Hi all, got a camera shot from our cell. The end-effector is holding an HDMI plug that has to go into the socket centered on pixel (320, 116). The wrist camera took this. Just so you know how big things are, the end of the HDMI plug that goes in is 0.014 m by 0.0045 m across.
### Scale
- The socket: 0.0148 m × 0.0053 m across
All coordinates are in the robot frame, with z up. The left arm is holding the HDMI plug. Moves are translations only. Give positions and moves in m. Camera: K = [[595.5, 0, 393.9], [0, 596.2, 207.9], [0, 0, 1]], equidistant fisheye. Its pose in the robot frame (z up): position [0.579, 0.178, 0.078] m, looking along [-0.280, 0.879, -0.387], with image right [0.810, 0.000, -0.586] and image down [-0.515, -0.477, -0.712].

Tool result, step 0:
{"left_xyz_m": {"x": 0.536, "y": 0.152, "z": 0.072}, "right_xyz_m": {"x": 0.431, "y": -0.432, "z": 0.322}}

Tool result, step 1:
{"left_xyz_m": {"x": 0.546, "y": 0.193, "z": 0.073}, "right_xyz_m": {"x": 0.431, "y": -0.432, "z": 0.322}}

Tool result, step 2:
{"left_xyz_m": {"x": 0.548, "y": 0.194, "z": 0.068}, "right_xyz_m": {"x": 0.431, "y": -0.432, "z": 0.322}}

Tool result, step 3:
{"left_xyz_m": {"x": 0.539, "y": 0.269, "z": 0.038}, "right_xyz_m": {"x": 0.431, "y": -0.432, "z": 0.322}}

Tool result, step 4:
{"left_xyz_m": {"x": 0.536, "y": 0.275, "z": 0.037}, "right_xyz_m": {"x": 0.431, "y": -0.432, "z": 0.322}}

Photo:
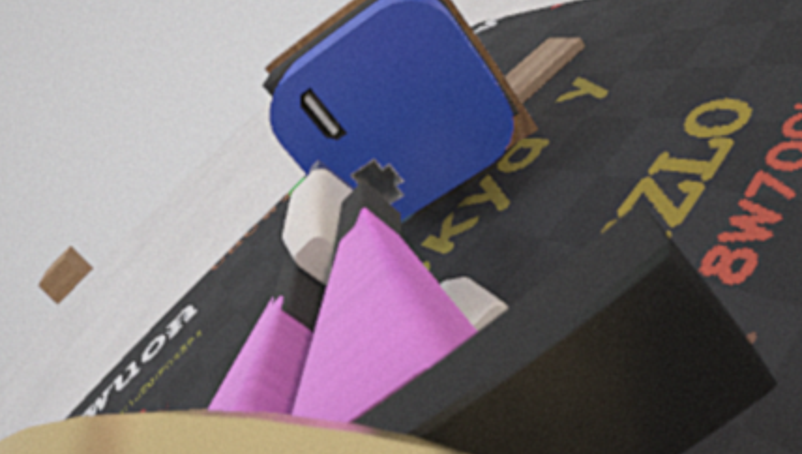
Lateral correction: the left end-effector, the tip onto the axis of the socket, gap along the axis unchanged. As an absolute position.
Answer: {"x": 0.537, "y": 0.275, "z": 0.047}
